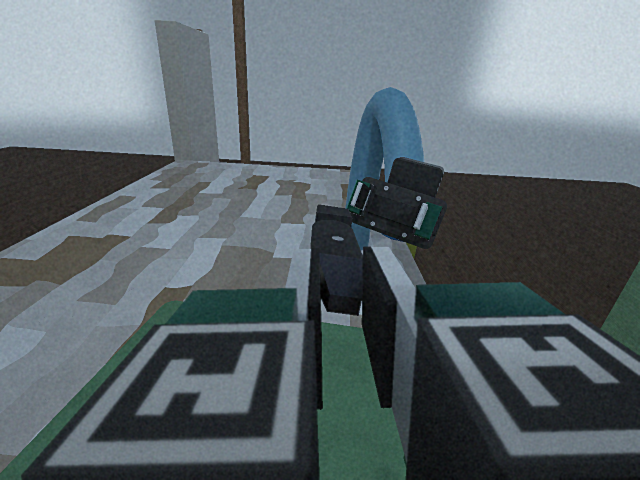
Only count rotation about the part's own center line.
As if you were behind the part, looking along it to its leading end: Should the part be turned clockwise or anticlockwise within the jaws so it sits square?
Anticlockwise
